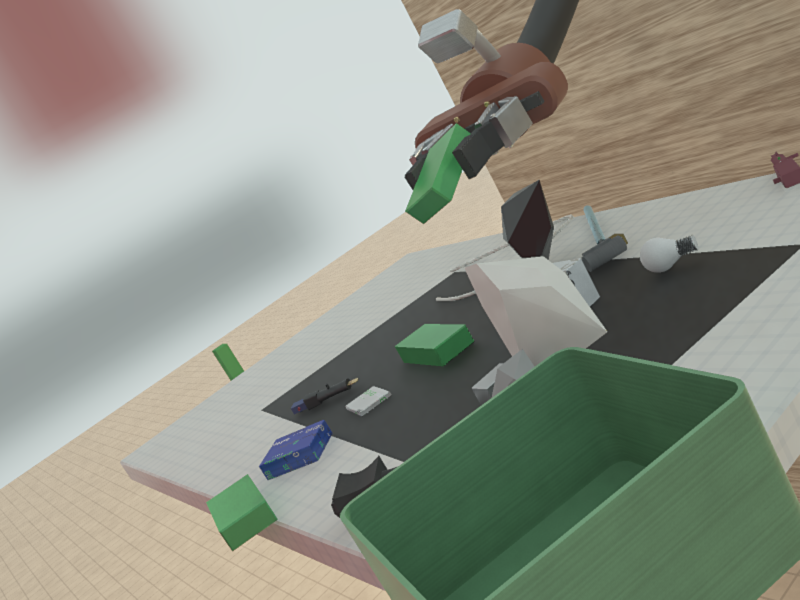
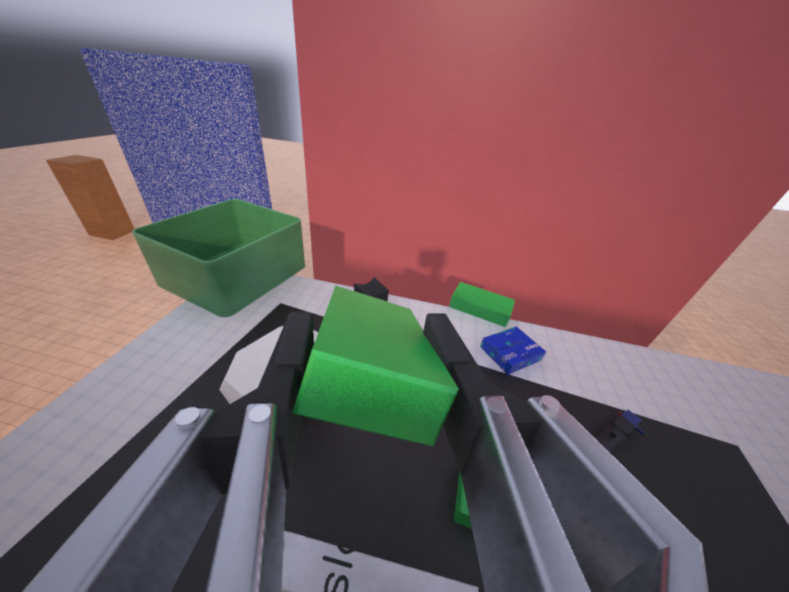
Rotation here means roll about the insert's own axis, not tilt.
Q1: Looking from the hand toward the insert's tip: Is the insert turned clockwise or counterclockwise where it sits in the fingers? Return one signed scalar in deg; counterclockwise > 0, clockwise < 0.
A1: -16

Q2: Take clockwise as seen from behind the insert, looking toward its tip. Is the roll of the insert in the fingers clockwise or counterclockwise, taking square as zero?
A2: clockwise

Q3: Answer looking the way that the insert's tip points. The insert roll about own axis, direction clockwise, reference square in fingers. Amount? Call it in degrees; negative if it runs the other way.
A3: 16

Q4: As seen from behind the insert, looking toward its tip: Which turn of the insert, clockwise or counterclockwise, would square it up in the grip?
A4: counterclockwise
